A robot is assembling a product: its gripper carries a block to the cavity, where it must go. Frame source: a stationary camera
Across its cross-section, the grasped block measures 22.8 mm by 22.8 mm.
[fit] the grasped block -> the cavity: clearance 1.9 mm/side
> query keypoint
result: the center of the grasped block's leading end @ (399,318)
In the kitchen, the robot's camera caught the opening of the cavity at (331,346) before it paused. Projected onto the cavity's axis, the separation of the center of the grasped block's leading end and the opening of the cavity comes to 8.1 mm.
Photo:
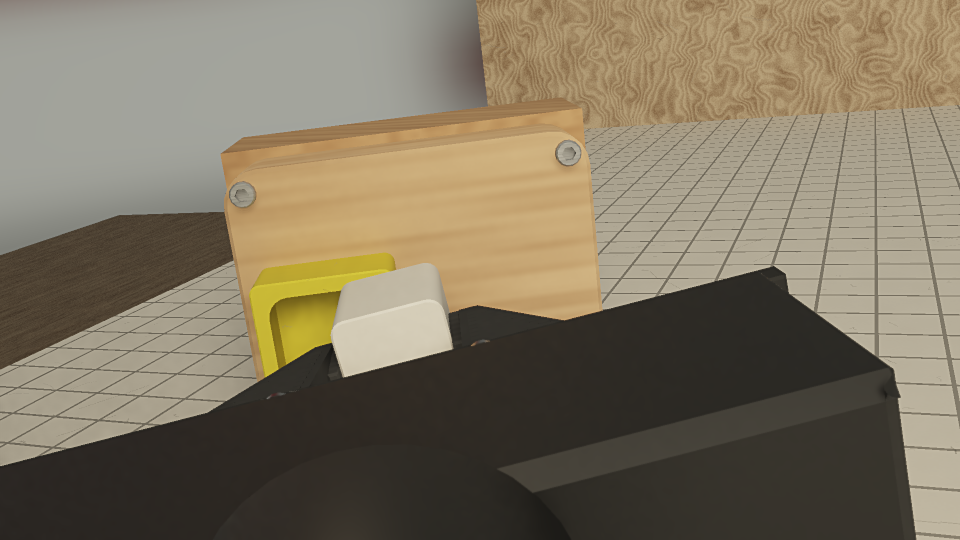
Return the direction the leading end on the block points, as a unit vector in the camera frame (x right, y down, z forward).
[-0.07, -0.26, 0.96]
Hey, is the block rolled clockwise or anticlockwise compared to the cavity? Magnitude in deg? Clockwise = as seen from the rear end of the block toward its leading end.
7.3° anticlockwise
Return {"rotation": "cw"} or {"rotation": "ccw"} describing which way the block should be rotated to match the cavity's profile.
{"rotation": "cw"}
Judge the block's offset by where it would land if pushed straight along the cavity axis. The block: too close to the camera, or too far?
Too close
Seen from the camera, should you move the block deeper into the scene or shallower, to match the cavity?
Deeper
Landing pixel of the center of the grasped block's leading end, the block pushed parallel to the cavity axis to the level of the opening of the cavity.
(399,308)
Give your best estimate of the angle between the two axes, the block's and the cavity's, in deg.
0.0
